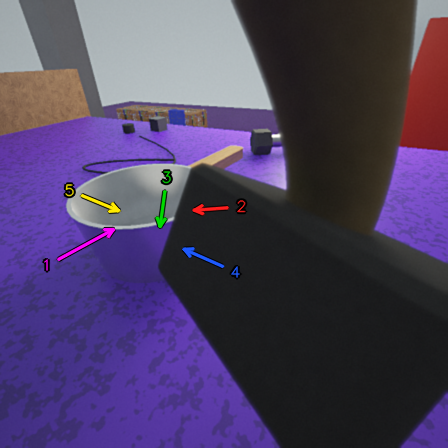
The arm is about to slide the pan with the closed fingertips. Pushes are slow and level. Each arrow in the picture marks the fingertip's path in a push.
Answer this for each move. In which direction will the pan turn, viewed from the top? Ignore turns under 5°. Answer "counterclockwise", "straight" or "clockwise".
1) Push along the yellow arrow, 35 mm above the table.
counterclockwise
